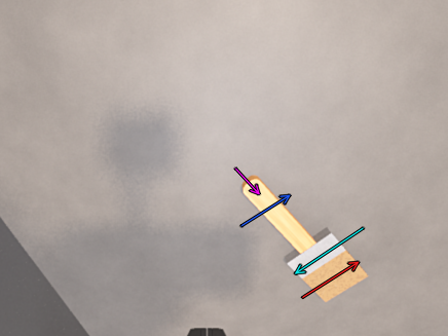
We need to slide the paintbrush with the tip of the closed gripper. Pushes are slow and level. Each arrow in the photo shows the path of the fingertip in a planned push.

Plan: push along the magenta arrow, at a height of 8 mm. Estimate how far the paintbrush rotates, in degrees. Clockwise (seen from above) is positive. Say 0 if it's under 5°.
0
